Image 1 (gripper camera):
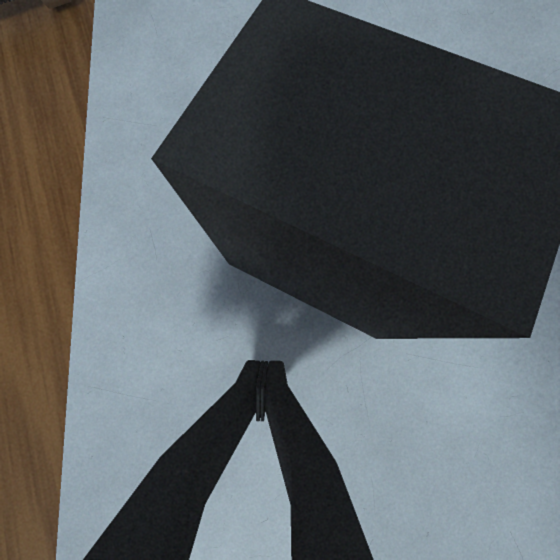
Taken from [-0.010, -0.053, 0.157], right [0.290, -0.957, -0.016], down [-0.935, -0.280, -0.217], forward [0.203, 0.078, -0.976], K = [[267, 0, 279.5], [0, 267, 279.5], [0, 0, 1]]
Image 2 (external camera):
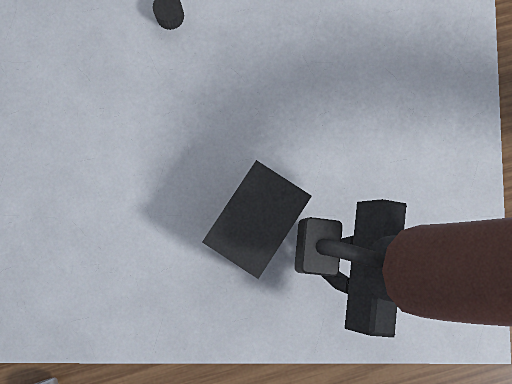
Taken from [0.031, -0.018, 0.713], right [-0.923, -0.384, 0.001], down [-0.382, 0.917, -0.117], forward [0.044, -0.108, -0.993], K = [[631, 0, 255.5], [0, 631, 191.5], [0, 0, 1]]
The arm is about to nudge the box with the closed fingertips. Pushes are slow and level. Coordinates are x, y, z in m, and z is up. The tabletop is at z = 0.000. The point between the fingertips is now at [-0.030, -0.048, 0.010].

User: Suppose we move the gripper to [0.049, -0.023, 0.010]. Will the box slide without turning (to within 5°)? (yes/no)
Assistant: no

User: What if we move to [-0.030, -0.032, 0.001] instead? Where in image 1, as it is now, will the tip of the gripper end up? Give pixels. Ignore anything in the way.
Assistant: [237, 363]
